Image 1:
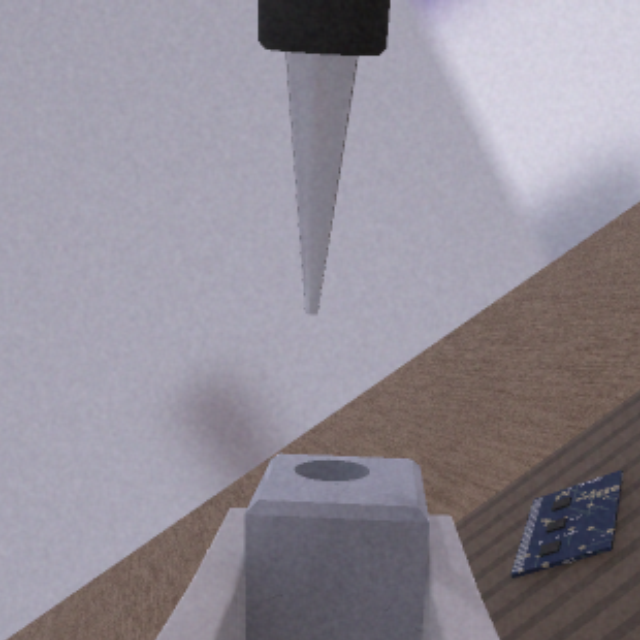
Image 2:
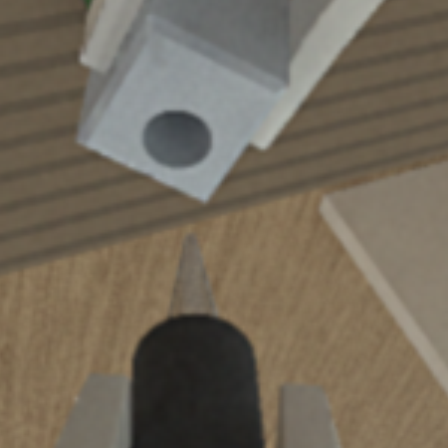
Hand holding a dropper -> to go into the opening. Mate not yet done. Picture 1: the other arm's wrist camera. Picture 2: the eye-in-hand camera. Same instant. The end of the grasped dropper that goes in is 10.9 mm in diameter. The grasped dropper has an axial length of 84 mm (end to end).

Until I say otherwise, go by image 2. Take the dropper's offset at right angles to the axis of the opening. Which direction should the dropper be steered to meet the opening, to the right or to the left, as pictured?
It should be steered to the left.
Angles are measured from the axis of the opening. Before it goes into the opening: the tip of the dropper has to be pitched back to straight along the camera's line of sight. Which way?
Toward the lens
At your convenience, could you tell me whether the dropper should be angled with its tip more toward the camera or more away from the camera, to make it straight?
Toward
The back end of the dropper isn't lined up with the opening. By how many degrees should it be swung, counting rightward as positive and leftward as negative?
-3.0°
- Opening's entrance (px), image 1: (331, 470)
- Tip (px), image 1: (311, 313)
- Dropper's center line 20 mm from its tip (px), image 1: (316, 190)
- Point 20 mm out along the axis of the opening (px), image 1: (334, 361)
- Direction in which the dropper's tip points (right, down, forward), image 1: [-0.05, 0.85, 0.52]
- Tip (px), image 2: (190, 238)
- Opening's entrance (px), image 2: (177, 140)
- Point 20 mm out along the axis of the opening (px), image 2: (169, 204)
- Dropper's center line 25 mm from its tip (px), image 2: (192, 312)
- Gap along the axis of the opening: 28.3 mm
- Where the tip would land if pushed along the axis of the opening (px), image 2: (199, 144)
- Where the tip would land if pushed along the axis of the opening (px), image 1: (308, 471)
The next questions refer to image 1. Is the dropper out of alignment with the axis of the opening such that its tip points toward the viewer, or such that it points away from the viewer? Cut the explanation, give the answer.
Away
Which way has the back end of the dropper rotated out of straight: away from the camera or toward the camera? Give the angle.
Toward the camera, 13.0°
